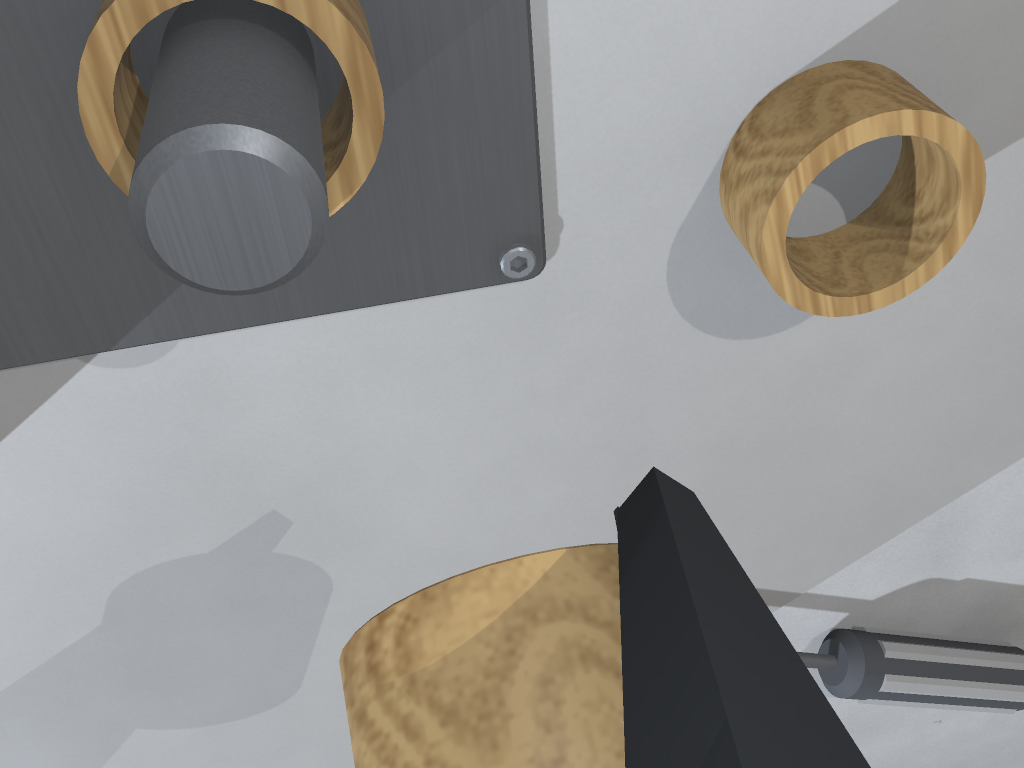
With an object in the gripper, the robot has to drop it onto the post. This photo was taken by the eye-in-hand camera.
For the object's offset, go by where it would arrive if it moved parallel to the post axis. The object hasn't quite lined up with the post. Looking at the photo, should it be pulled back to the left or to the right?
It should be pulled back to the left.

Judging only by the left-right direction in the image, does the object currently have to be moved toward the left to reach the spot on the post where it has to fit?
Yes

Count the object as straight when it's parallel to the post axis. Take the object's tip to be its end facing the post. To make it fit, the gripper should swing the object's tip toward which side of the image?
Right

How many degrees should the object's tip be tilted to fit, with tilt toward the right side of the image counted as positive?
3°

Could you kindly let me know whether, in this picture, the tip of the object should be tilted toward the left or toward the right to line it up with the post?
The tip should be tilted toward the right.

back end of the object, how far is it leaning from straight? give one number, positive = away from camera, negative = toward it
+18°

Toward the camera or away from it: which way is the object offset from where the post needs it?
Away

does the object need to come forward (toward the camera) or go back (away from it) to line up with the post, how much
forward, 30.9 mm
